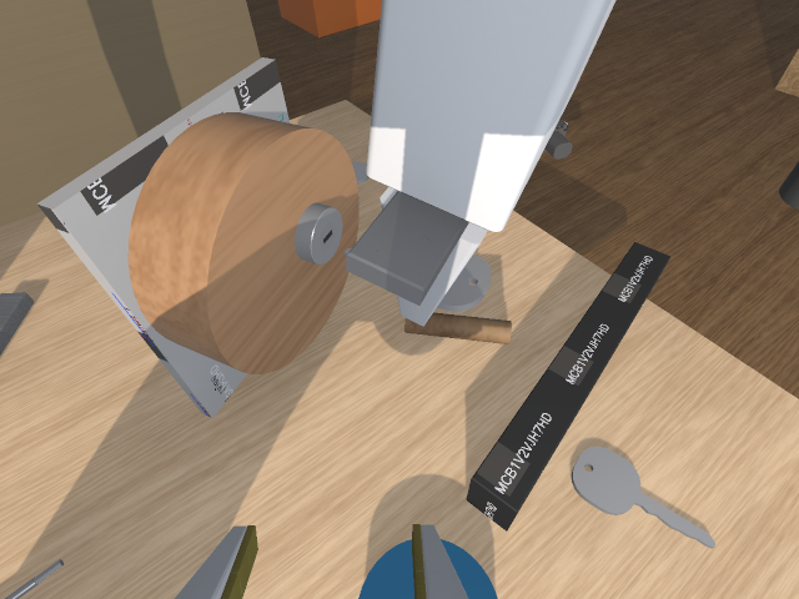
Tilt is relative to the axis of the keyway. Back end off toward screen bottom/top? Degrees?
Toward screen top, 2°
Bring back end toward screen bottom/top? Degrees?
Toward screen bottom, 2°
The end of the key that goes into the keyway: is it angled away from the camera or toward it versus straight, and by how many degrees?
Away from the camera, 5°
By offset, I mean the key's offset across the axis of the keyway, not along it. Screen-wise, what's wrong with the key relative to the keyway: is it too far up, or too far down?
It's too far down on the screen.
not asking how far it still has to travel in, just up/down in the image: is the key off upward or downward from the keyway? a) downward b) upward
a
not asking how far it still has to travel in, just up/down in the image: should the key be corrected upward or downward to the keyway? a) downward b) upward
b
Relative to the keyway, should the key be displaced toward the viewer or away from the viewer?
Away from the viewer
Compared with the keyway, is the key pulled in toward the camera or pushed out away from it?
Pulled in
